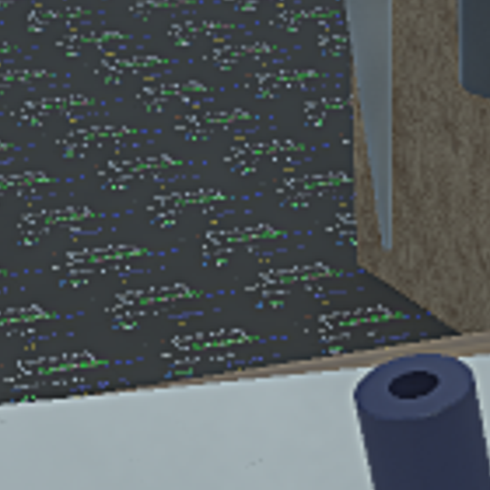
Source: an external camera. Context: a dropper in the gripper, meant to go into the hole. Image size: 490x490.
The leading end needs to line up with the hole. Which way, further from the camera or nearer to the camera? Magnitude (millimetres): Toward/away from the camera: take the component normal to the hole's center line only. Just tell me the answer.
7.4 mm nearer

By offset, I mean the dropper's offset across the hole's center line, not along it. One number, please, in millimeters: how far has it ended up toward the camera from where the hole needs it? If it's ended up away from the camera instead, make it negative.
-7.4 mm

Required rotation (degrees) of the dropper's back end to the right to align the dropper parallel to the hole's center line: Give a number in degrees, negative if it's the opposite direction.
-6

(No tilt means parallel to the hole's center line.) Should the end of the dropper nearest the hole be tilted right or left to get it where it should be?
right

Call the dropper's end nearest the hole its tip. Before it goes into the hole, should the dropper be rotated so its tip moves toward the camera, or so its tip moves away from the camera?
It should be rotated so its tip moves away from the camera.

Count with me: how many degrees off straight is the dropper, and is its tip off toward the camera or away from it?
5 degrees, toward the camera.

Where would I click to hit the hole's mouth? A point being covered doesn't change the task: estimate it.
[413, 384]

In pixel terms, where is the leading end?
[387, 248]

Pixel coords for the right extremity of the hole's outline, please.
[438, 380]

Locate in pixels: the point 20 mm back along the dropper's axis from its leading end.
[379, 143]

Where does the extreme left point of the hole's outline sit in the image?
[388, 389]

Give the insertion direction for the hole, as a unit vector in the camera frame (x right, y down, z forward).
[0.14, 0.76, 0.63]

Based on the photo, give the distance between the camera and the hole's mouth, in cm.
54.2 cm

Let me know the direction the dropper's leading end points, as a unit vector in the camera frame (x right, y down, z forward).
[0.04, 0.83, 0.56]

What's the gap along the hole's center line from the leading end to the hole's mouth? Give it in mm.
24.7 mm

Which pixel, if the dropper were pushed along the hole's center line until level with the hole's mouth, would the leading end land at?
[410, 364]

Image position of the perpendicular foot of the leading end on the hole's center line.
[390, 267]

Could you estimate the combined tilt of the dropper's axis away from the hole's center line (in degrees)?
8
